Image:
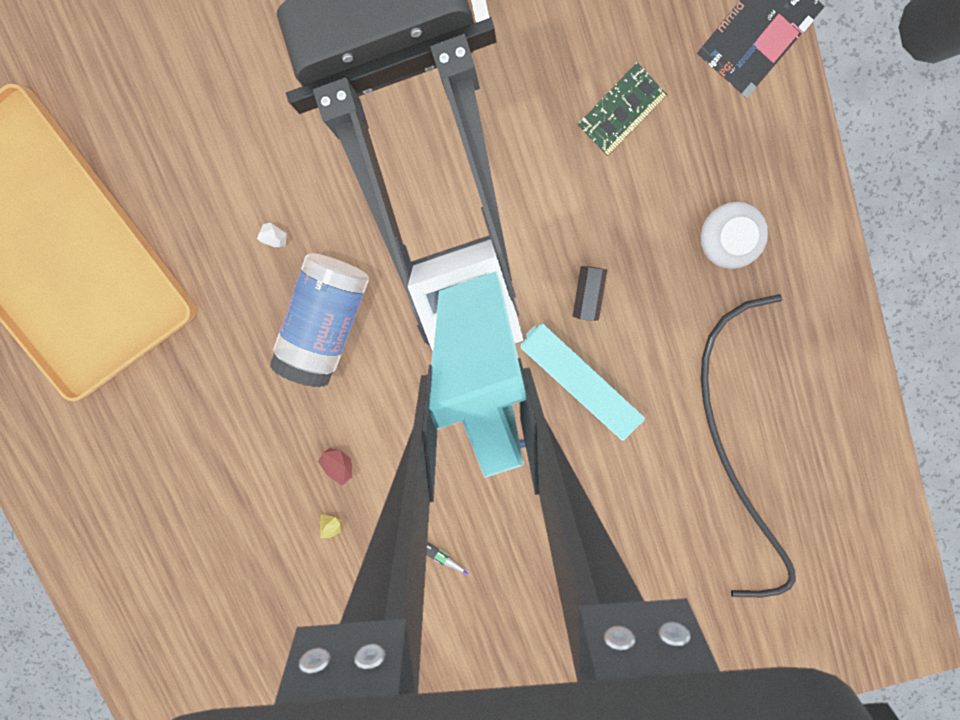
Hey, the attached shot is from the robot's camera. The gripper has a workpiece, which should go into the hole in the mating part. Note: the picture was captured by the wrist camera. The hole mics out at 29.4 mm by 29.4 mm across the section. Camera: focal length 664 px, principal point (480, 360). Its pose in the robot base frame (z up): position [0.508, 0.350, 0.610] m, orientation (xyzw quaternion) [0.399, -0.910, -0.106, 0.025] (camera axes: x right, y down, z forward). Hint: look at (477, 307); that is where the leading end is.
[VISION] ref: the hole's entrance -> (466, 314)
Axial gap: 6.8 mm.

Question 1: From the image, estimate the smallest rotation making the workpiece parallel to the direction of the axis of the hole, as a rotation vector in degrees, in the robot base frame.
[0, 0, 0]
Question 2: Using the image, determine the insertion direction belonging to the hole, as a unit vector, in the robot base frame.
[0.17, -0.06, -0.98]
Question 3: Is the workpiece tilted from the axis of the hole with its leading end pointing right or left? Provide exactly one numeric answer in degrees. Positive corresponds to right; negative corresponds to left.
0
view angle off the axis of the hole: 18 degrees
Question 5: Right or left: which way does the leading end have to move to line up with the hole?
left
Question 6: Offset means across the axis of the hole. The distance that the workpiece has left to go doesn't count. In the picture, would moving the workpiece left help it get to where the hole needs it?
Yes
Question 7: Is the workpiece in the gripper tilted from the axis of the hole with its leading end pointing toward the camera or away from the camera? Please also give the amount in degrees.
0 degrees
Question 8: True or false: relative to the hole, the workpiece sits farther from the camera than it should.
False
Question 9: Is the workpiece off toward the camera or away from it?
toward
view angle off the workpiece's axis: 17 degrees
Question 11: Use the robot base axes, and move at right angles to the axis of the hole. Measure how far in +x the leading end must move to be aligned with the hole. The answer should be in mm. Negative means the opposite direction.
-0.4
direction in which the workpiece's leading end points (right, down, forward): [-0.03, -0.36, 0.93]
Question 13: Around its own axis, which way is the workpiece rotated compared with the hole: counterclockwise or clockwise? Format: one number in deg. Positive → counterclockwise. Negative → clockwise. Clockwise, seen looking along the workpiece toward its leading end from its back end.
1
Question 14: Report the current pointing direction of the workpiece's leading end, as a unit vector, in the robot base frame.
[0.16, -0.06, -0.99]
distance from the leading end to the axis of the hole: 7.1 mm
